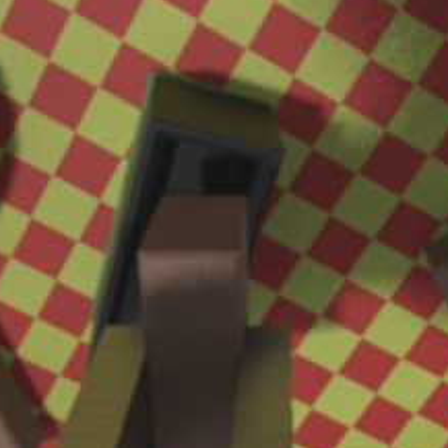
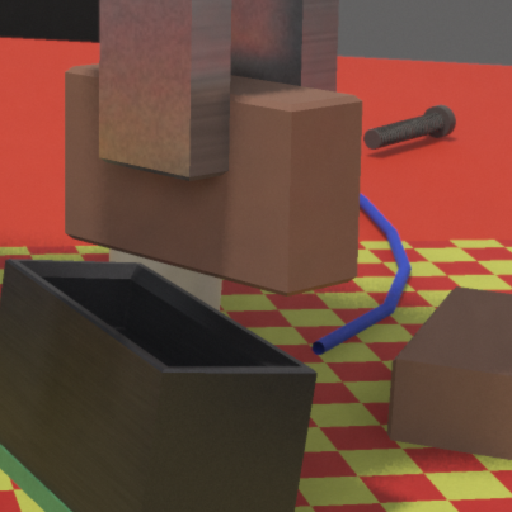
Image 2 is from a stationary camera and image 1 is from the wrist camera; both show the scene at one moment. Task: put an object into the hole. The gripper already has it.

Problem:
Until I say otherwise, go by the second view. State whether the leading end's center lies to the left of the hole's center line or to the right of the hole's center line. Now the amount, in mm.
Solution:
Right, 6.8 mm
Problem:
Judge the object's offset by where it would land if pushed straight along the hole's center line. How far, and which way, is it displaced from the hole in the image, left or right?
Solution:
6.8 mm right
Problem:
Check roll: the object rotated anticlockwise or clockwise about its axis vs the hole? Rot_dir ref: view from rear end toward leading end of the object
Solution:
Anticlockwise
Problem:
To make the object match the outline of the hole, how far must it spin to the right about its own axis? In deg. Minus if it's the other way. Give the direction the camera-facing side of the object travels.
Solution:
-17
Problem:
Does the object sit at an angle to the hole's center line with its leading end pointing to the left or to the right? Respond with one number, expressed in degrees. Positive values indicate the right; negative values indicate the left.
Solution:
+8
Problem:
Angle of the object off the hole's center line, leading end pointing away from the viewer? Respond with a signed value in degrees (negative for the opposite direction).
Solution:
+1
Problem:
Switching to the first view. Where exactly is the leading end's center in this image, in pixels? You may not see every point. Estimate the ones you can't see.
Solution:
(208, 321)
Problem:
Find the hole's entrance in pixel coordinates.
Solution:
(178, 278)
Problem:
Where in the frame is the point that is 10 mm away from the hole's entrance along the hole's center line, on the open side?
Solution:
(178, 304)
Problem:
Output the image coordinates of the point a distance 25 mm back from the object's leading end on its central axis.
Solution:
(195, 392)
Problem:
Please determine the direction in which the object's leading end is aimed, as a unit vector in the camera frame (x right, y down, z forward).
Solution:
[0.00, -0.35, 0.94]
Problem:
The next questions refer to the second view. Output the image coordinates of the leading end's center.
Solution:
(204, 259)
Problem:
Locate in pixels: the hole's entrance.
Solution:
(151, 310)
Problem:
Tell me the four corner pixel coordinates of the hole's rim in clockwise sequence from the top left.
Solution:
(33, 264), (131, 267), (284, 362), (174, 362)
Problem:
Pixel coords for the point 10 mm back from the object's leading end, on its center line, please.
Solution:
(205, 194)
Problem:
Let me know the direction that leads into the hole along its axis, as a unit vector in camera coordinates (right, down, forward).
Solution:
[-0.14, 0.97, 0.19]
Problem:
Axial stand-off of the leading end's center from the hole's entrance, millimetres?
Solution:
8.9 mm
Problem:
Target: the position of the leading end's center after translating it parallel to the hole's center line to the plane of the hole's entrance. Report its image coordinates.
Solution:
(196, 316)
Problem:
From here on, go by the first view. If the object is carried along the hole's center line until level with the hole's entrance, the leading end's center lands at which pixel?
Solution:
(207, 298)
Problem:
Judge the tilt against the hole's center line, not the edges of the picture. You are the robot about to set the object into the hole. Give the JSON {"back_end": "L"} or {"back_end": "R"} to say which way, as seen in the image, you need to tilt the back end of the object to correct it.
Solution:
{"back_end": "R"}
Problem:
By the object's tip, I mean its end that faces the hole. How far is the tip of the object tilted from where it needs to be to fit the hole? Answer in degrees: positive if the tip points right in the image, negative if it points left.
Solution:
+6°
